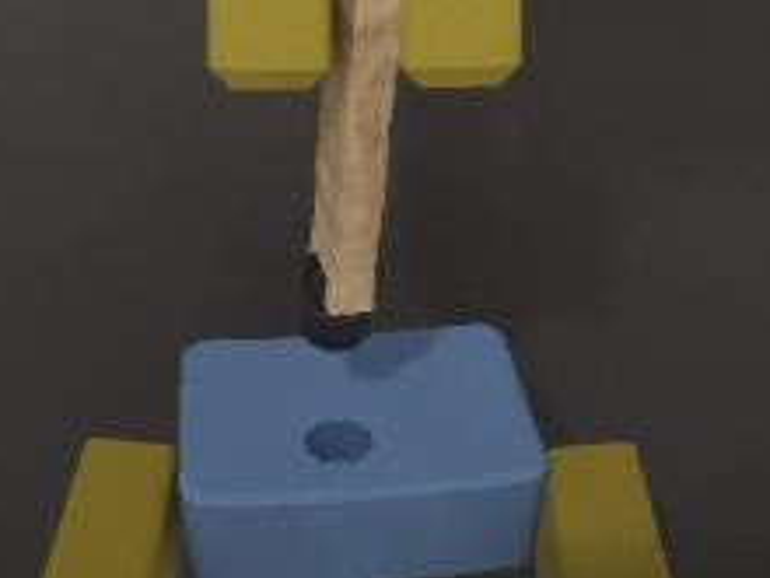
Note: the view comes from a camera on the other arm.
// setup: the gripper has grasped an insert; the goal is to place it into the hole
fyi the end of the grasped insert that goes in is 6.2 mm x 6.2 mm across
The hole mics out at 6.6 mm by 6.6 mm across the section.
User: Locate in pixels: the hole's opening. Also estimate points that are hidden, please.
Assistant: (338, 441)

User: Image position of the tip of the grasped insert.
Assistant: (335, 332)

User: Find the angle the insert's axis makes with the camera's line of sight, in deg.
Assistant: 47.8°

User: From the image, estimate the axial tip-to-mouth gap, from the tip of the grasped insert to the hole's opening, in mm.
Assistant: 12.1 mm

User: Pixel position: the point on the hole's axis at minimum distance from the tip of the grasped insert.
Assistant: (338, 360)

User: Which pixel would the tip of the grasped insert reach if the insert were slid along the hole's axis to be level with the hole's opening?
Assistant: (334, 413)

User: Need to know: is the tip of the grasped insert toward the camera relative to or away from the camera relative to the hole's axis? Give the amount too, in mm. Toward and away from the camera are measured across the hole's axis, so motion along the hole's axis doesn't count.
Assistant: Away, 4.4 mm

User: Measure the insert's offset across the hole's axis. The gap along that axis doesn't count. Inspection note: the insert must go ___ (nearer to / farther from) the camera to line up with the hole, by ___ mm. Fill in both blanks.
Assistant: Nearer to, 4.4 mm

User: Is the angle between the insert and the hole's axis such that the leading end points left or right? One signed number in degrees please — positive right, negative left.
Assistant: -3.6

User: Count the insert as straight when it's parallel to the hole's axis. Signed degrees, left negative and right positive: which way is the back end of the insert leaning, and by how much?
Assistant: +3.6°

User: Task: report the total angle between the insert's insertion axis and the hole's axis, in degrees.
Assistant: 3.7°
